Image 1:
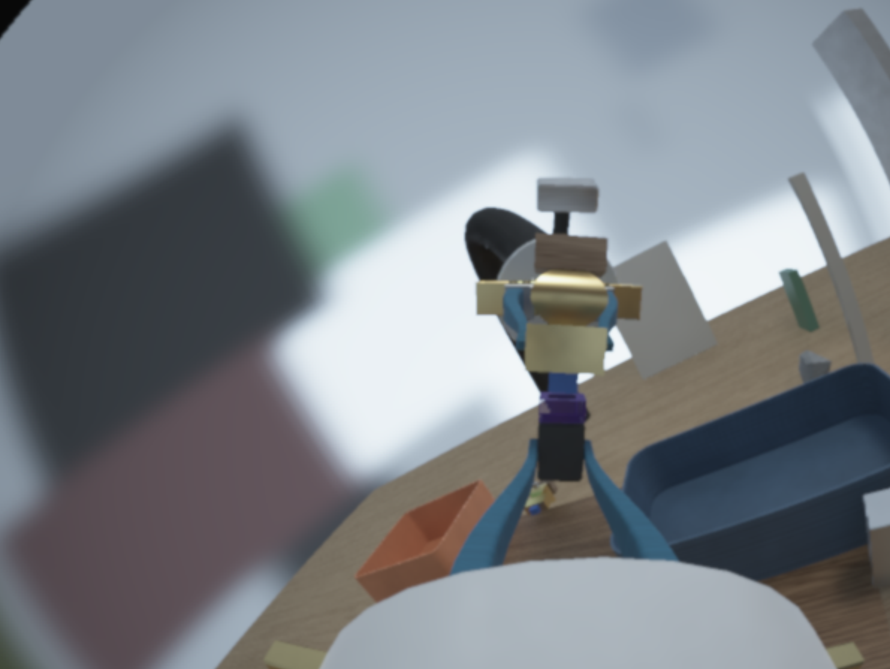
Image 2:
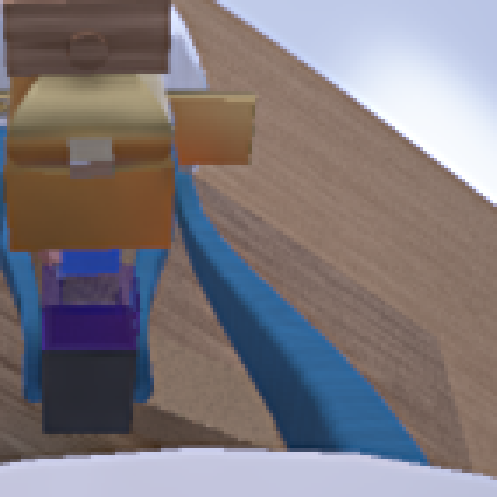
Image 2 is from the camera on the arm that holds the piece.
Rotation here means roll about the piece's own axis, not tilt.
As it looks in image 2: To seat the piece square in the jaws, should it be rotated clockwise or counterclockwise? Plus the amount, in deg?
0°
